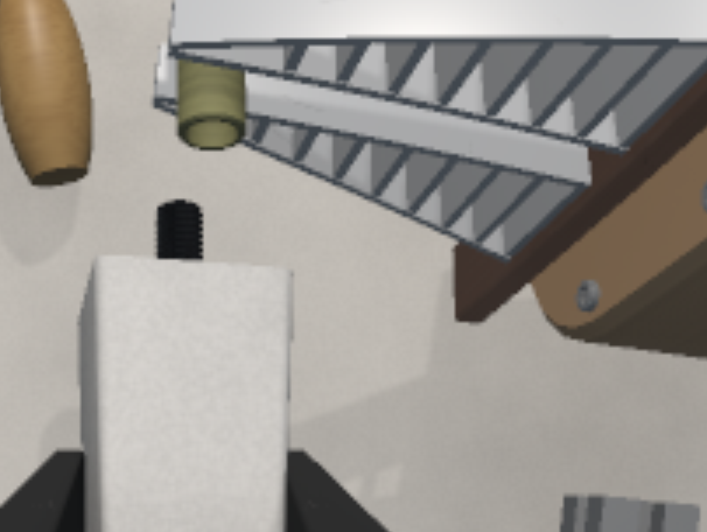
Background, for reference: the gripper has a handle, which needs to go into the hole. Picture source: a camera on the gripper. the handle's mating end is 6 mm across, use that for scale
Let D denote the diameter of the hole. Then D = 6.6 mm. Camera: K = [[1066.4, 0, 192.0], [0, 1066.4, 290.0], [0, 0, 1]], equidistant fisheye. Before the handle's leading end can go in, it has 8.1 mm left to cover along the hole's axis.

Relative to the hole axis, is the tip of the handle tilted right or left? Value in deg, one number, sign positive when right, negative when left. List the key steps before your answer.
Tip at (179, 209)
30 mm back along its center line: (179, 440)
If it were straight, that would be at (179, 440)
The difference has a component of 0.0 px right
At about 8.58 px/mm, that's 0.0 / 8.58 = 0.0 mm
Its tail end leans asin(0.0 / 30) = 0° that way
Final answer: 0
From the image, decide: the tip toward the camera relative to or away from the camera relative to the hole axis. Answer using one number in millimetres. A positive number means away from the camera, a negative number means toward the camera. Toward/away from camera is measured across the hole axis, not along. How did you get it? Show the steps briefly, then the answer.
Tip at (179, 209), hole at (212, 134)
Gap along the axis ≈ 8.1 mm
Pushed straight in, it lands at (179, 154)
Its miss has a component of 20.1 px away from the camera
Scale that way ≈ 3.95 px/mm
Offset = 20.1 / 3.95 = 5.1 mm
Final answer: 5.1
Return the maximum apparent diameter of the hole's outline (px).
52
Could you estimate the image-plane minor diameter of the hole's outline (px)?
27
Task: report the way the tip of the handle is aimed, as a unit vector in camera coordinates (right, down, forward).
[-0.01, -0.92, 0.39]
